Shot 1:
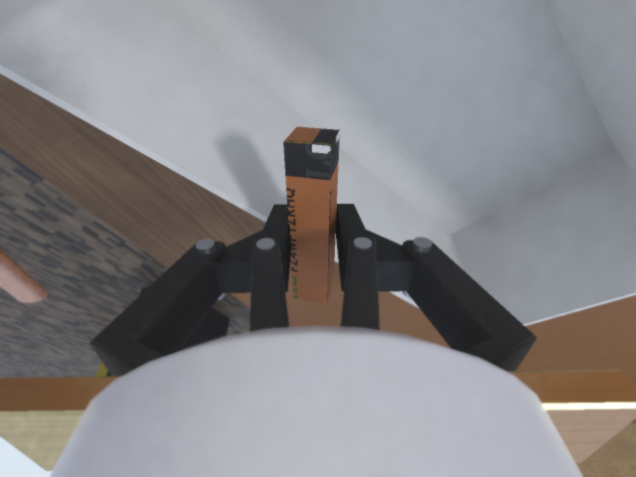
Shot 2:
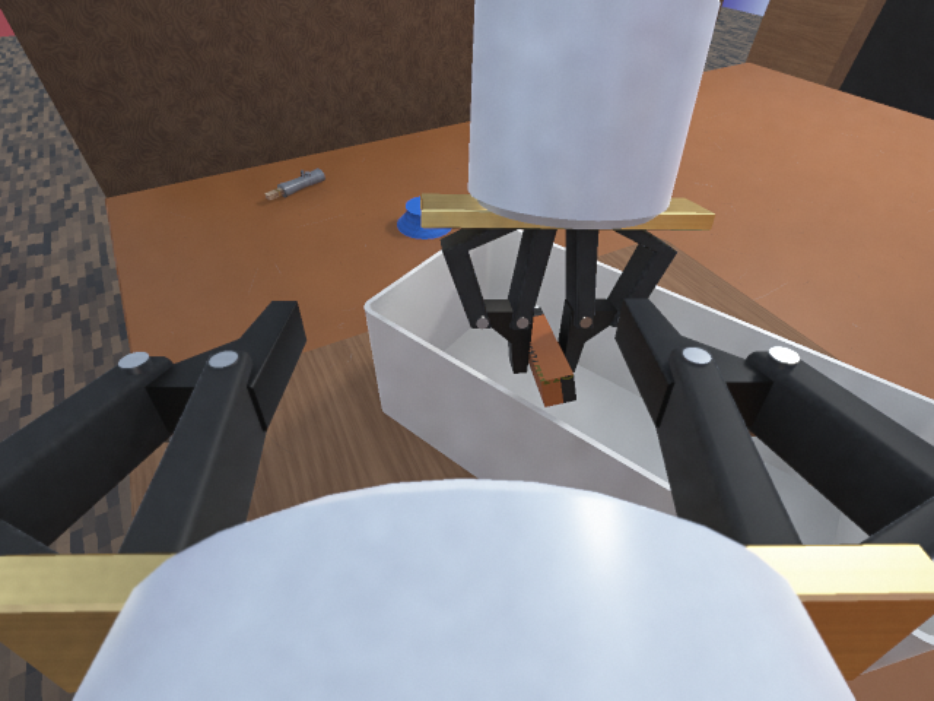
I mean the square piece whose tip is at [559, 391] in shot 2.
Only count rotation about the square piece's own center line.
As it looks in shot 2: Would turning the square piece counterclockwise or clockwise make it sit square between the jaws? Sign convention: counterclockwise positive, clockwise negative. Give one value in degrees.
-14
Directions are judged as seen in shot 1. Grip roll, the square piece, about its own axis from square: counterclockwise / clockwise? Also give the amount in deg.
14° clockwise
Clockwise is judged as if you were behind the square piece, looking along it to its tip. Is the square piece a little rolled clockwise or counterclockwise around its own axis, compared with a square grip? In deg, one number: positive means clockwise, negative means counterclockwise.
+14
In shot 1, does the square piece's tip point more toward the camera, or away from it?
Away
